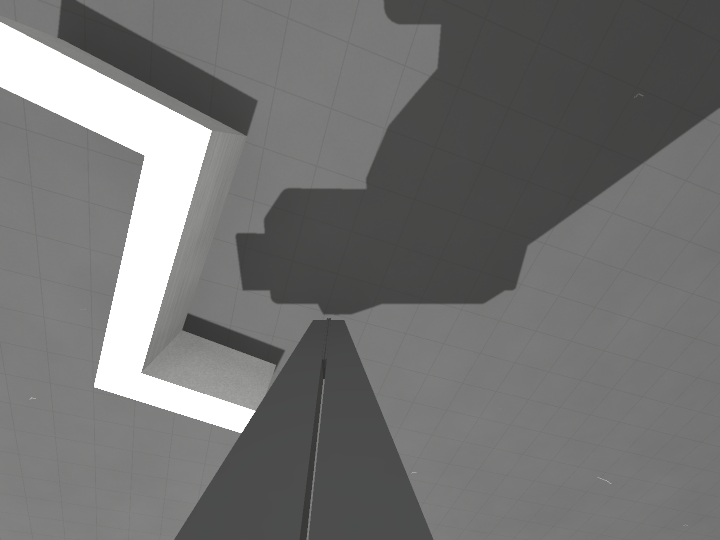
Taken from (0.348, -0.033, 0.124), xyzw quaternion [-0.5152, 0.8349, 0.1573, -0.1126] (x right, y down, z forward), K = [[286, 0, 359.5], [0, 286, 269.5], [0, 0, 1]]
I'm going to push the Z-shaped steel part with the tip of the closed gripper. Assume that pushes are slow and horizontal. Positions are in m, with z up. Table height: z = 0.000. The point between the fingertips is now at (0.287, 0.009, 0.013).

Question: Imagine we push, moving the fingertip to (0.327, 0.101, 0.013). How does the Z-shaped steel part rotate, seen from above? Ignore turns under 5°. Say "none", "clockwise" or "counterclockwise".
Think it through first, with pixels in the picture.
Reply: The push goes from (329, 327) to (110, 340).
In the picture, it goes mostly left.
The center of mass is at (168, 265).
The push's line passes below the center of mass.
Pushing left, below the center of mass, turns it clockwise.
Answer: clockwise

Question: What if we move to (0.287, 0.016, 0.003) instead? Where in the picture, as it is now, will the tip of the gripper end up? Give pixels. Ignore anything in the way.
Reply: (318, 322)

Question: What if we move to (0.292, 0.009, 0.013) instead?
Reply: (324, 320)

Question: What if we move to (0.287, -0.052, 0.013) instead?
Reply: (455, 271)

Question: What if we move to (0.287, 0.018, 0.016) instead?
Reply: (311, 339)
